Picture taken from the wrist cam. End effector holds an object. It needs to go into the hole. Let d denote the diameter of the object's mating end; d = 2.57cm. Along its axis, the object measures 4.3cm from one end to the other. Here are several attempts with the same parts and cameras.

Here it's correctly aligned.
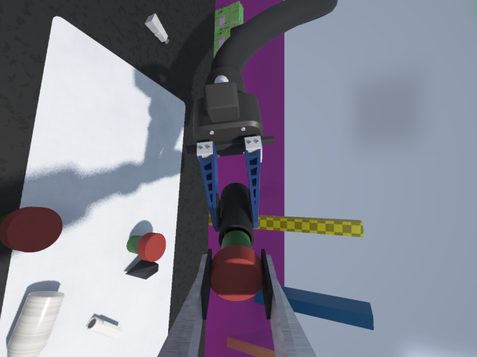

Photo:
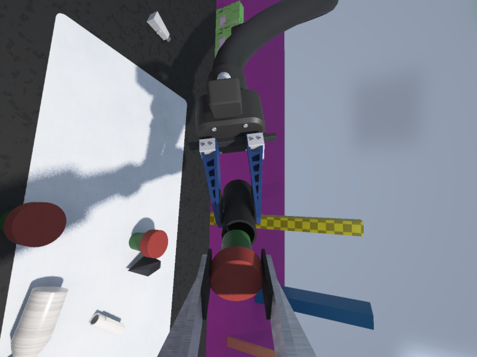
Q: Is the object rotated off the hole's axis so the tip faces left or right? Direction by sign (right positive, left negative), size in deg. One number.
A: 0.0

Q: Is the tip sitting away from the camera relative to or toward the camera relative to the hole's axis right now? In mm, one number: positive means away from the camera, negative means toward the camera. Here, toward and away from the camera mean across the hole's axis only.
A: 2.2

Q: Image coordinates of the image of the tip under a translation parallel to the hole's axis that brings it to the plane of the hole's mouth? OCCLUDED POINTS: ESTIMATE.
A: (236, 237)

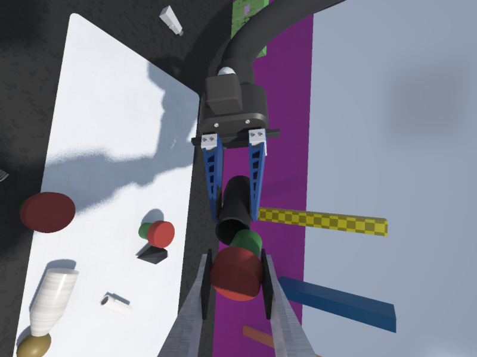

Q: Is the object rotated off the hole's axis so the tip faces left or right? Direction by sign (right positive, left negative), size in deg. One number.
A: 10.1

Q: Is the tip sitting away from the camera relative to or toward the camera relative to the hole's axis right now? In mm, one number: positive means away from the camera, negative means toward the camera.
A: 0.8

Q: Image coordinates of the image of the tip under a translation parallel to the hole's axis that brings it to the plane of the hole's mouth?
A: (248, 235)

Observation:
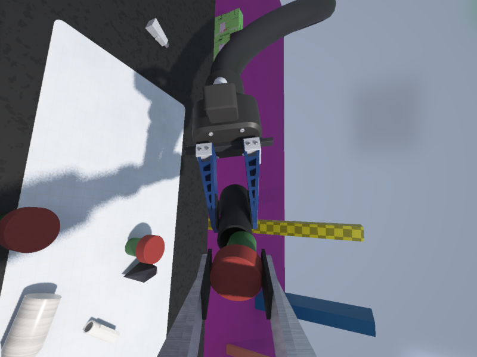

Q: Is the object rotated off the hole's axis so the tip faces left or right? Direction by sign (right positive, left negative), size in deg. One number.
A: 8.5

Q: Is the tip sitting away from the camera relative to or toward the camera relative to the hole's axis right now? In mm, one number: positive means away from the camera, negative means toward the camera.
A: 1.4

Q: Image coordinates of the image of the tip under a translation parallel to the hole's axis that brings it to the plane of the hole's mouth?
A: (242, 242)

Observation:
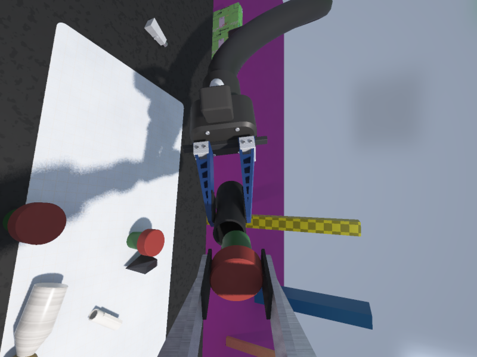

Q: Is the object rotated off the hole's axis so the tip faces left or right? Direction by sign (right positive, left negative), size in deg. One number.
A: 0.0

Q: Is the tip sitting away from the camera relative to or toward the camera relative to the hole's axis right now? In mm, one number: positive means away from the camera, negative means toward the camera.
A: -2.1

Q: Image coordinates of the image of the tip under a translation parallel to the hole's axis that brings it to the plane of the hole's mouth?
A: (236, 231)

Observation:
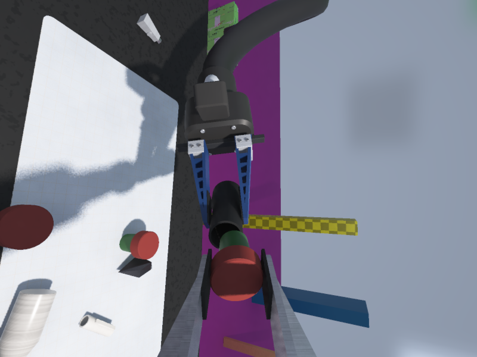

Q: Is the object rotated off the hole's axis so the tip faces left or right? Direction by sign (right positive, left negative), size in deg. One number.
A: -2.5

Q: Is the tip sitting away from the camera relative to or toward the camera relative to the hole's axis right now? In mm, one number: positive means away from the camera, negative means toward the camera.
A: 1.0

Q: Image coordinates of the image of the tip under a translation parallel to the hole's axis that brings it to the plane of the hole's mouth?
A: (233, 237)

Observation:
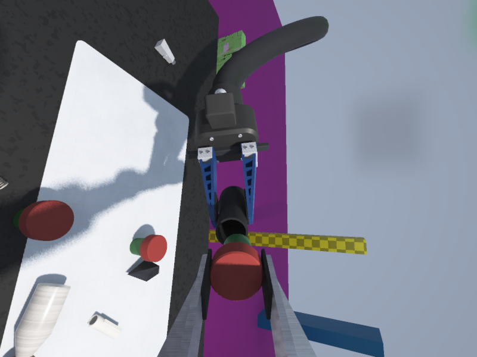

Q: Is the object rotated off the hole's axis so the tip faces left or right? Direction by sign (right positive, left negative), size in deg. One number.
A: 0.9

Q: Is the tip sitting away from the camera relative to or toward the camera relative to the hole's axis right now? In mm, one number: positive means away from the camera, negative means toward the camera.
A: 2.3

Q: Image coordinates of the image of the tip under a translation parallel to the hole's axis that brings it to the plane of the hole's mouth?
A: (237, 235)

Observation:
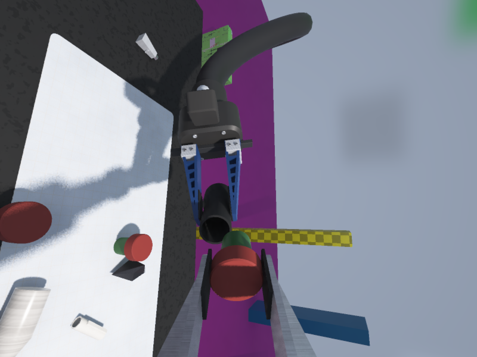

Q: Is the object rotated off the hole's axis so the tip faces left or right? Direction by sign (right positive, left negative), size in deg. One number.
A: 2.0

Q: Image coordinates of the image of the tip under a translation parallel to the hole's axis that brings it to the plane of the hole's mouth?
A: (235, 229)
